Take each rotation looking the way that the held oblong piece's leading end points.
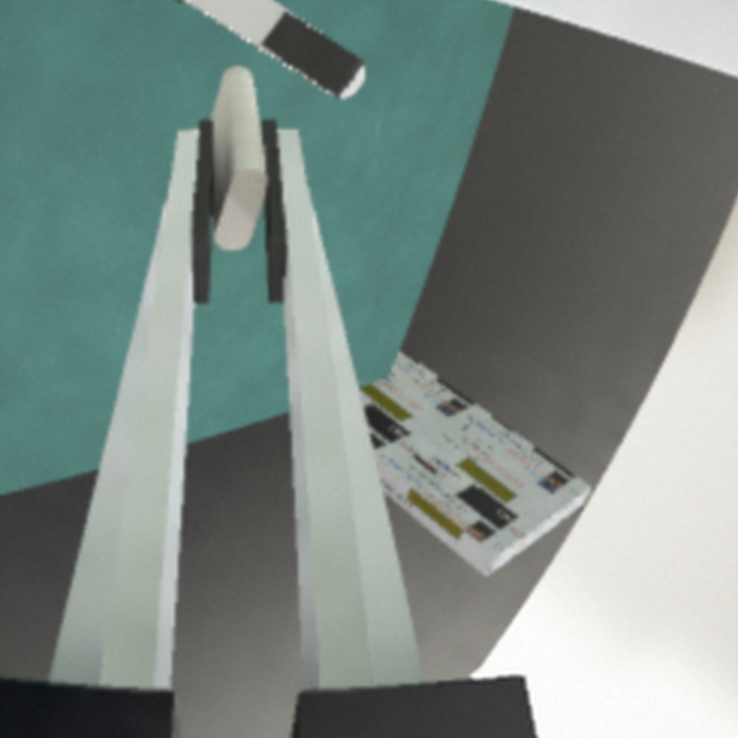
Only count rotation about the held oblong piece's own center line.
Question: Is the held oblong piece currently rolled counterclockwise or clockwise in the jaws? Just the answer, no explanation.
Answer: Clockwise

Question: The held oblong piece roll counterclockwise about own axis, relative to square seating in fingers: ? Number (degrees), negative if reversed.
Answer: -16

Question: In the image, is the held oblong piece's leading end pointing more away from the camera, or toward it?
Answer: Away
